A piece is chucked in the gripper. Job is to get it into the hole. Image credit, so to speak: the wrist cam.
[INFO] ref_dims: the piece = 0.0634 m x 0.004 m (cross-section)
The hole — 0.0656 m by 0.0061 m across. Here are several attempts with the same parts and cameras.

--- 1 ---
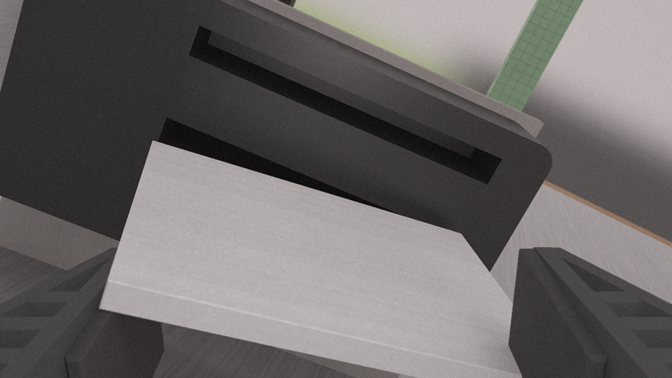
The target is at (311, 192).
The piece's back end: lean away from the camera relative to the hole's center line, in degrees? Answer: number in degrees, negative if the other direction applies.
+3
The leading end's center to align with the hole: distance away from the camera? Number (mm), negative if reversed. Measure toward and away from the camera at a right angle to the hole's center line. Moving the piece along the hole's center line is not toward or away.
+2.4
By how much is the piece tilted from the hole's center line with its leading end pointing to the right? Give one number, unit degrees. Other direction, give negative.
-10
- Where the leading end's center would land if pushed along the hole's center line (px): (316, 182)
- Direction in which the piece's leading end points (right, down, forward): [-0.16, -0.40, 0.90]

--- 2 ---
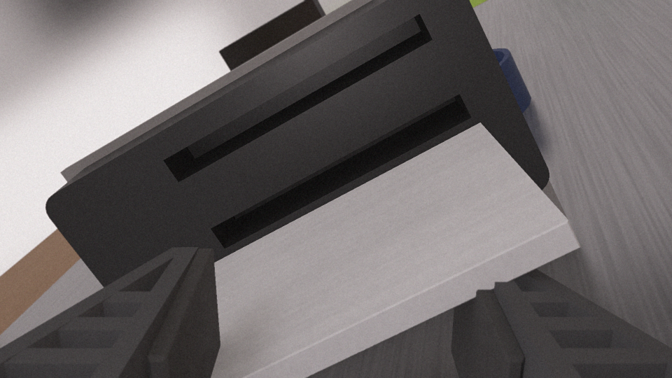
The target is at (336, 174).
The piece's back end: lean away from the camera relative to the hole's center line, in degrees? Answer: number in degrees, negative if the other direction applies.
0
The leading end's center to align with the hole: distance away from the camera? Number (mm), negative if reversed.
+0.8
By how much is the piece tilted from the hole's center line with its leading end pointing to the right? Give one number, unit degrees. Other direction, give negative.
0
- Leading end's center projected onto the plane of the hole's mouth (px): (335, 171)
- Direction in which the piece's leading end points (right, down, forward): [0.00, -0.35, 0.94]

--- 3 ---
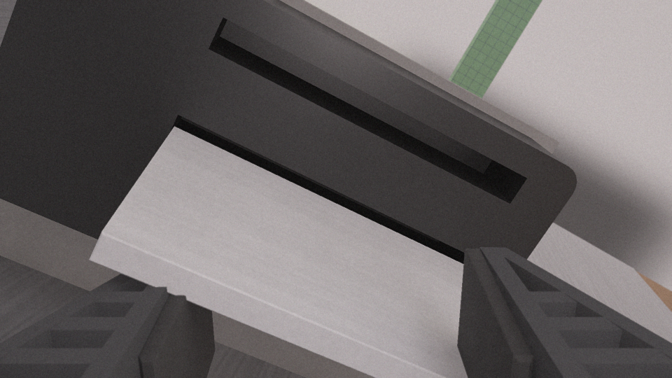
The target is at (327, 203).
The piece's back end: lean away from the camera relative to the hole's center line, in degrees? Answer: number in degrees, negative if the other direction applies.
0
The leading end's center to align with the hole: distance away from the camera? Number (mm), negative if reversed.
-0.2
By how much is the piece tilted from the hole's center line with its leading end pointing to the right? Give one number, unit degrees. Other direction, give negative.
0
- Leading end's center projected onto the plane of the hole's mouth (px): (323, 205)
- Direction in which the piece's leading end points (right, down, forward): [-0.07, -0.35, 0.93]

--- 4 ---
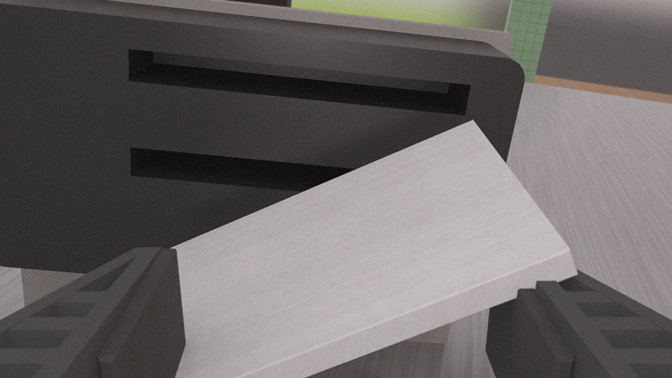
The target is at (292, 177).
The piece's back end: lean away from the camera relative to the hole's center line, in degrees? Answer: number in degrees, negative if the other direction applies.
+3
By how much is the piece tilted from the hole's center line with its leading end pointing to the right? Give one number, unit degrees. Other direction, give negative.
-2
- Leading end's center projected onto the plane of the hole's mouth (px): (320, 178)
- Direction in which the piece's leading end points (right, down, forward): [-0.05, -0.43, 0.90]

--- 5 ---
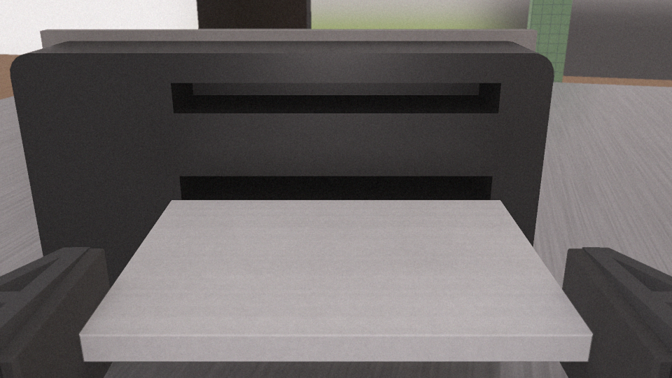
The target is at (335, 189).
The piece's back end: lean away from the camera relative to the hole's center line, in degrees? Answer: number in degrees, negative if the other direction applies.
0
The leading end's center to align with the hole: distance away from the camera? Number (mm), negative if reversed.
0.0
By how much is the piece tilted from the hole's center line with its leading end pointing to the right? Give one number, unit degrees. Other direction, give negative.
0
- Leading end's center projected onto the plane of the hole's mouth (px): (336, 189)
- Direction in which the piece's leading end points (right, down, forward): [0.00, -0.35, 0.94]

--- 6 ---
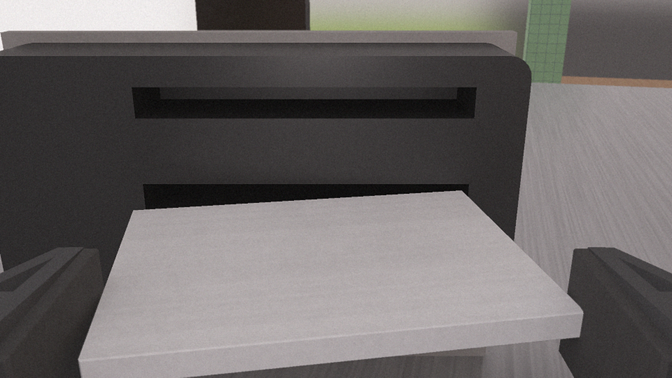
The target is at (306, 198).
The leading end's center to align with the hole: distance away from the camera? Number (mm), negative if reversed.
-0.1
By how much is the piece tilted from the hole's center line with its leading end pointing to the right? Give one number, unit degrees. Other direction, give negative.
-9
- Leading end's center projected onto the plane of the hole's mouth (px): (305, 198)
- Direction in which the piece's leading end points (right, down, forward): [-0.17, -0.35, 0.92]

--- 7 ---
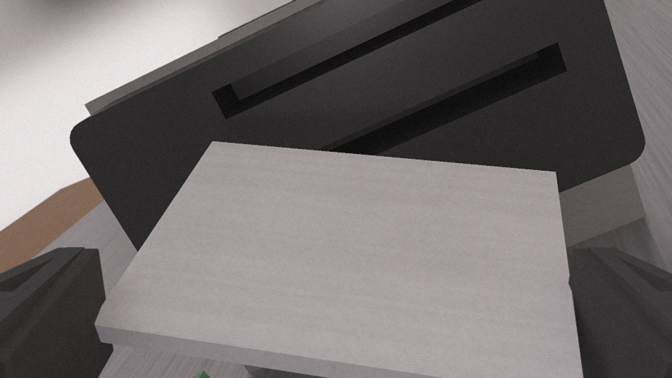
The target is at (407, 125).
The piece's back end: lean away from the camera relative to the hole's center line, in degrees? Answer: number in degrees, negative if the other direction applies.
+13
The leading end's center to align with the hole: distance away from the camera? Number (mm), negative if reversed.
-1.7
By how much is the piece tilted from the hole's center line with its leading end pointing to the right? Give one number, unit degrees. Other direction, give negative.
+16
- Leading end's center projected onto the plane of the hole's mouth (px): (371, 145)
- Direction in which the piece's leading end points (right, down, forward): [0.20, -0.59, 0.78]
